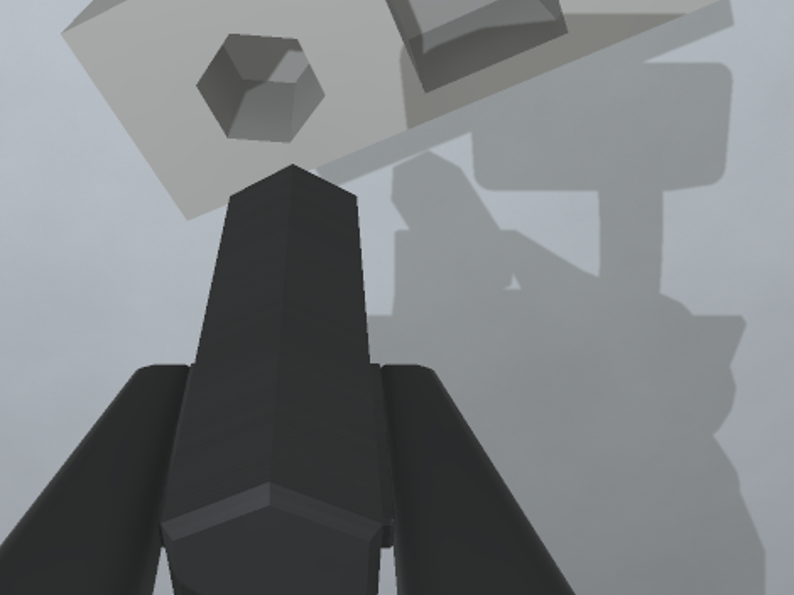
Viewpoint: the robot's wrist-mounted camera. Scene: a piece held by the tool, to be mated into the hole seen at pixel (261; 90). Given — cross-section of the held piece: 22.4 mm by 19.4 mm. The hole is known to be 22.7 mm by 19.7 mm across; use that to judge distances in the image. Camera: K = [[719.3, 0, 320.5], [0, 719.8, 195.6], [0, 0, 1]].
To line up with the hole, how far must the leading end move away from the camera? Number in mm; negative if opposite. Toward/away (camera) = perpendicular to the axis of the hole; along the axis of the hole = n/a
-12
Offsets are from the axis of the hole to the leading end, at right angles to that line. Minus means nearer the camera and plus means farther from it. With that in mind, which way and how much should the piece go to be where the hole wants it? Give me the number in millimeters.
-12 mm
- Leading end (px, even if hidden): (294,222)
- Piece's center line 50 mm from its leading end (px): (277,501)
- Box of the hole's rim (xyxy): [199, 34, 322, 142]
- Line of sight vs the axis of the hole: 23.3°
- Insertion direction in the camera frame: [0.00, -0.52, 0.86]
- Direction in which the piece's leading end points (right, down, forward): [0.00, -0.52, 0.86]
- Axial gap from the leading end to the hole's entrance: 22 mm
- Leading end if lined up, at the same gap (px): (250,149)
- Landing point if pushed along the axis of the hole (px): (298,156)
